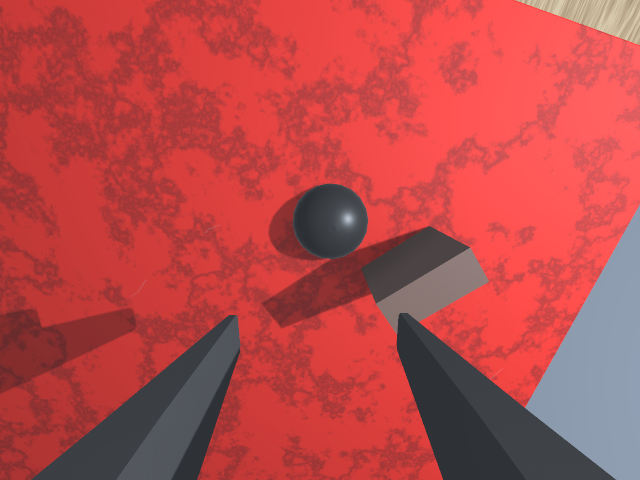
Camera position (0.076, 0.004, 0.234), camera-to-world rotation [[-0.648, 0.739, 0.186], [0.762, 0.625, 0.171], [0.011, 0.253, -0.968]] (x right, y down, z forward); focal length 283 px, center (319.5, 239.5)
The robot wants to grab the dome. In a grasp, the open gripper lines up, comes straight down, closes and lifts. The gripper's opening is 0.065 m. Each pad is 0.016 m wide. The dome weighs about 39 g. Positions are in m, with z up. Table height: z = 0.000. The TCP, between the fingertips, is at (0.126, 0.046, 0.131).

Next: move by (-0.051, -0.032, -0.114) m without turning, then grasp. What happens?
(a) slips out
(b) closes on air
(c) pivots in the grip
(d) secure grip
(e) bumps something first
b
